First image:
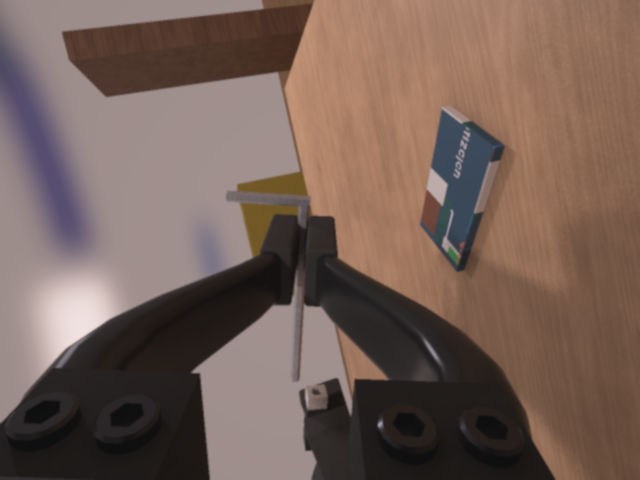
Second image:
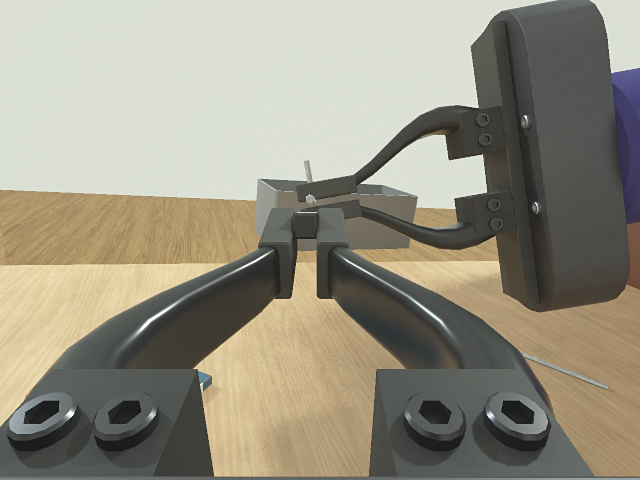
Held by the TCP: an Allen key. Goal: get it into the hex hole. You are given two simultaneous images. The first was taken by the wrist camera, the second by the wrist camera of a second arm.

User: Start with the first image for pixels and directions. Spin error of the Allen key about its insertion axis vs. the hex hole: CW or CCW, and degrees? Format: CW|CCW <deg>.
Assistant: CW 10
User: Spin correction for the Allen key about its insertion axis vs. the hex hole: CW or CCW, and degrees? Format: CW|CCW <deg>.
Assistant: CCW 10
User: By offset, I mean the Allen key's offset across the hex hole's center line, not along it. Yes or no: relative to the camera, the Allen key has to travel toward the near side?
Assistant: No
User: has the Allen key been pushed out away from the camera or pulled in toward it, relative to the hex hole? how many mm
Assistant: pulled in toward the camera, 1.9 mm
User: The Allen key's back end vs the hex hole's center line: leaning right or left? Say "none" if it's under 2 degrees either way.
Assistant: none
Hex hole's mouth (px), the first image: (316, 391)
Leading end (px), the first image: (294, 379)
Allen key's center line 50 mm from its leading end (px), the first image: (302, 237)
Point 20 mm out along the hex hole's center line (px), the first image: (319, 341)
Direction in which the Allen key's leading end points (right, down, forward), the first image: [-0.07, 0.94, 0.35]
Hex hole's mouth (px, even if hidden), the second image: (307, 223)
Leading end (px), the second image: (310, 199)
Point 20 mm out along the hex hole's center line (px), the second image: (309, 221)
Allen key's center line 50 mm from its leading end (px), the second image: (313, 203)
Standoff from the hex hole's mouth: 6.1 mm
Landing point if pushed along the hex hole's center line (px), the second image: (309, 198)
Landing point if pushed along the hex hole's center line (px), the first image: (294, 394)
